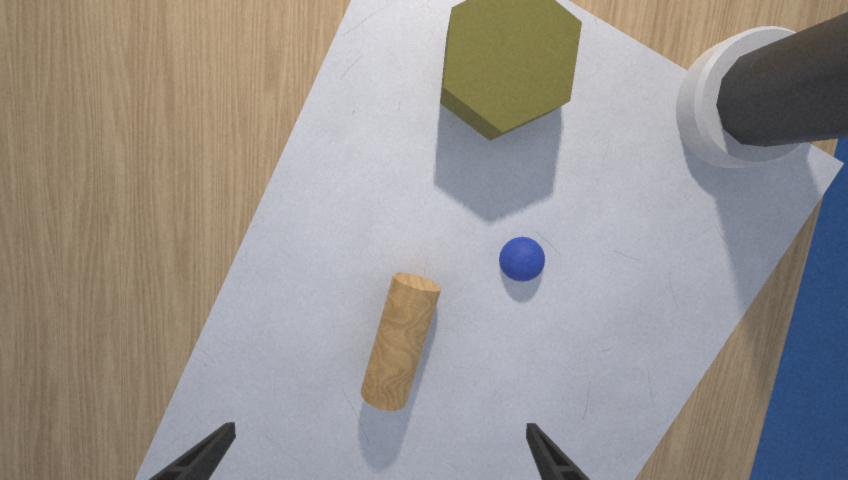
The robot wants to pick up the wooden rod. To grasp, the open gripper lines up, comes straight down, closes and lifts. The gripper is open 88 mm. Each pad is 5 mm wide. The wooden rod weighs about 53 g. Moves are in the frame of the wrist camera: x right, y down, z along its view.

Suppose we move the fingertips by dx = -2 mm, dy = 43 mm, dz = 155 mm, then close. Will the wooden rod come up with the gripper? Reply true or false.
true

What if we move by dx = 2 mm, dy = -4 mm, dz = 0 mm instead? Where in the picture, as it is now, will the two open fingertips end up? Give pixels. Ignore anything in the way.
(241, 416) and (532, 416)

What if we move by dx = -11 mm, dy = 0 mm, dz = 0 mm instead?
(197, 429) and (489, 430)

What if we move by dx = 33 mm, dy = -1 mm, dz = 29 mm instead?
(360, 387) and (588, 388)

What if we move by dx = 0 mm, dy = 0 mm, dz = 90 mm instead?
(321, 342) and (479, 343)

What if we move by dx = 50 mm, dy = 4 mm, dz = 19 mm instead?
(406, 412) and (651, 412)

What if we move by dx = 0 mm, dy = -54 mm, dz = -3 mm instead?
(230, 250) and (528, 253)

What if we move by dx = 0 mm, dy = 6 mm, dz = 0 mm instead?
(235, 449) and (526, 449)
